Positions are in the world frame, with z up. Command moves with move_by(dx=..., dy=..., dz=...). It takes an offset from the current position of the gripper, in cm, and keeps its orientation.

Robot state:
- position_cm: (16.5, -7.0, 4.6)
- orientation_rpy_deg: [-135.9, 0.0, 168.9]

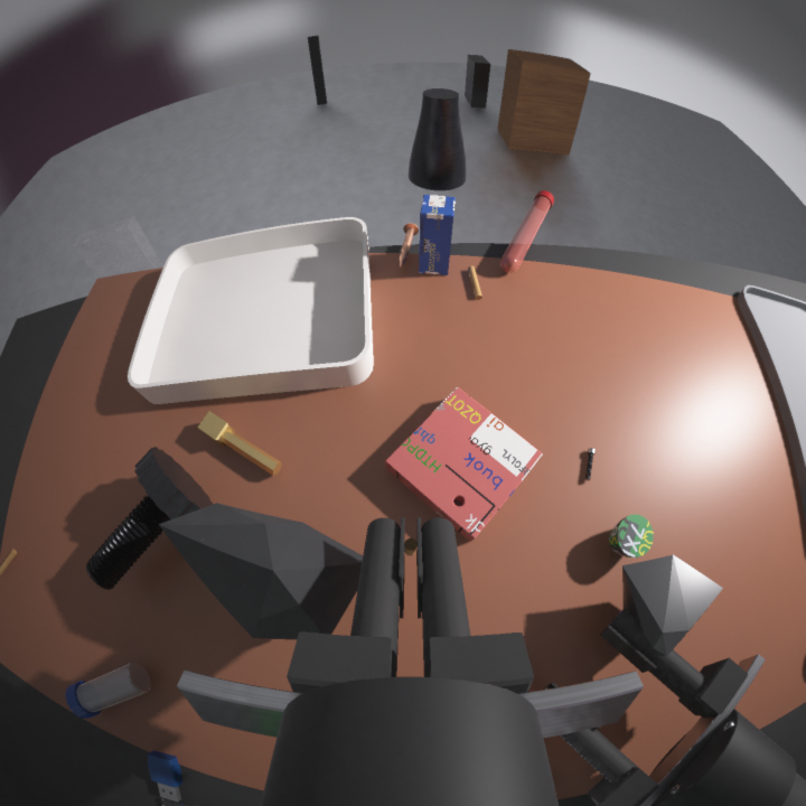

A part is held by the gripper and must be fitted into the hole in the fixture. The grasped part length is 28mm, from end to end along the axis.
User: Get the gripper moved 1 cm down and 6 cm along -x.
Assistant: move_by(dx=-6.0, dy=0.0, dz=-1.0)

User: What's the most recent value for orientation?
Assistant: [-135.9, 0.0, 168.9]
